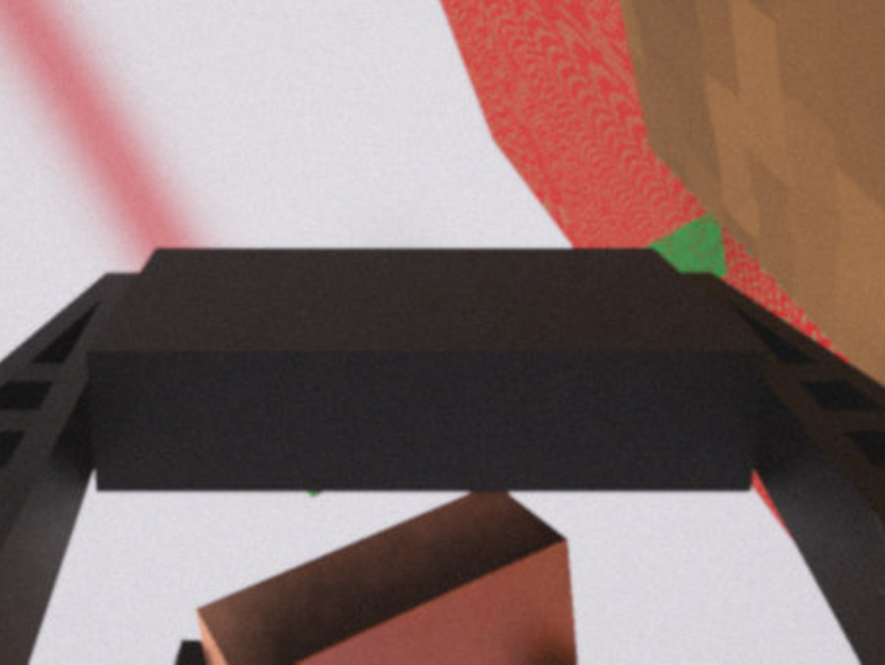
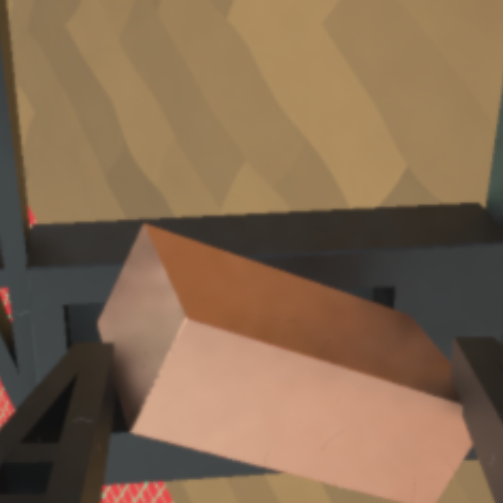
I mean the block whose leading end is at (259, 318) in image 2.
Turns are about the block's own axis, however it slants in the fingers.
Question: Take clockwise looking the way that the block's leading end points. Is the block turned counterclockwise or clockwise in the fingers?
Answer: clockwise

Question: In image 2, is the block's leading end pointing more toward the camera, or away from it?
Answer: away
